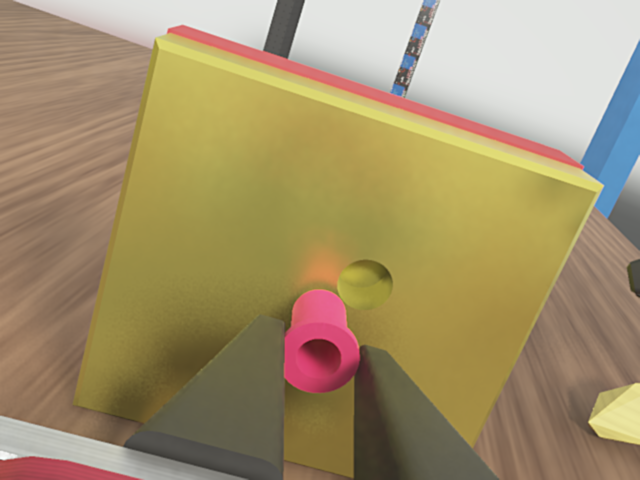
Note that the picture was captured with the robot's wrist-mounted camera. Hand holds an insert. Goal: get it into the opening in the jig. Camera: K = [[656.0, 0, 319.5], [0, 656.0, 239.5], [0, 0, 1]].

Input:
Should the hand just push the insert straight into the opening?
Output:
Not yet. Shift the insert 10.6 mm to the right and 5.0 mm nearer to the camera. Then guide it straight in.
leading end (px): (319, 313)
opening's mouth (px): (365, 285)
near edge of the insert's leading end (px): (317, 289)
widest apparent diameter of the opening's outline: 56 px
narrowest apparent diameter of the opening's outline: 50 px
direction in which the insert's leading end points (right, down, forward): [0.00, -0.36, 0.93]
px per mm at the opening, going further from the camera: 4.1
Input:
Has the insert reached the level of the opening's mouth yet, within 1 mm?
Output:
no
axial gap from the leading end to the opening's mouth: 2.6 mm
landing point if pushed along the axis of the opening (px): (319, 308)
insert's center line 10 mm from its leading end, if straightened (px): (318, 336)
